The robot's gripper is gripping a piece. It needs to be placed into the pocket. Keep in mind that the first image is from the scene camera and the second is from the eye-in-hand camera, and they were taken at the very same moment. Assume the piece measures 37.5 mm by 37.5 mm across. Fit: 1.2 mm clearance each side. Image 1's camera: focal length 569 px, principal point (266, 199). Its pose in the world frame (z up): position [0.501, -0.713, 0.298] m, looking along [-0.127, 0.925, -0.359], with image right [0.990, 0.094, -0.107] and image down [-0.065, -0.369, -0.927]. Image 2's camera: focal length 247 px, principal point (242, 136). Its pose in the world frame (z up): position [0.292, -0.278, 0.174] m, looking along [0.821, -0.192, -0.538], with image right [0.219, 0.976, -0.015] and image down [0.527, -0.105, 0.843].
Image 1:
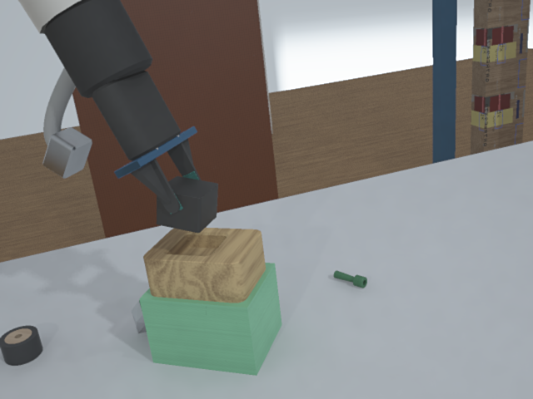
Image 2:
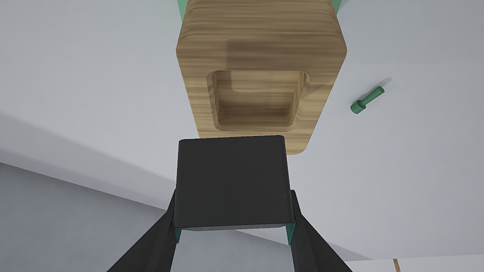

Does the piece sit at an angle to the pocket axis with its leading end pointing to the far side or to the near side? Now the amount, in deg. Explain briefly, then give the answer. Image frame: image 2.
If it were straight, the piece would be seen about 62° from end-on
It's seen about 72° from end-on
Its rear end leans 72 - 62 = 10° to the far side, so its leading end points to the near side
So: Near side, 10 degrees

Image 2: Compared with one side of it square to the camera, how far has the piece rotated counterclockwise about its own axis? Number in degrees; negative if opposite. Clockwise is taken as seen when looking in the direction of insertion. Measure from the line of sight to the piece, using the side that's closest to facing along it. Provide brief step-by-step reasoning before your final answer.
Across its leading end, its midline runs from (188, 155) to (278, 151)
Square to the camera, that would run from (188, 155) to (278, 152)
So it's rolled about 2° counterclockwise
So: 2

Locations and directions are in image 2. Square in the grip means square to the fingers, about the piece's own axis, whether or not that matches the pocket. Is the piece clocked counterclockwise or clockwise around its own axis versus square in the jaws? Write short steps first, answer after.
Across its leading end, its midline runs from (188, 155) to (278, 151)
Square in the fingers, that would run from (188, 155) to (278, 152)
So it's rolled about 2° counterclockwise
So: Counterclockwise

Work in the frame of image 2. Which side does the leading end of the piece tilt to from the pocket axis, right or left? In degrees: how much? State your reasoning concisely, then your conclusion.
Leading end at (233, 153)
20 mm back along its center line: (235, 203)
If it were straight, that would be at (232, 201)
The difference has a component of 2.8 px right
At about 2.64 px/mm, that's 2.8 / 2.64 = 1.1 mm
Its rear end leans asin(1.1 / 20) = 3° that way, so its leading end points left
So: Left, 3 degrees
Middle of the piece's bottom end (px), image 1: (187, 220)
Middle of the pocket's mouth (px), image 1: (196, 243)
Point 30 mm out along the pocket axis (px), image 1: (191, 210)
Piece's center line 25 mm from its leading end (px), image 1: (188, 191)
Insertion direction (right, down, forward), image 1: [0.11, 0.93, 0.36]
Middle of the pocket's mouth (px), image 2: (257, 105)
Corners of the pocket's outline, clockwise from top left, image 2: (210, 73), (309, 74), (292, 129), (218, 129)
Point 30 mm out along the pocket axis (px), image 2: (258, 163)
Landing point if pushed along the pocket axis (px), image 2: (235, 106)
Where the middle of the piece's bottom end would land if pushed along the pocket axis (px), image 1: (192, 248)
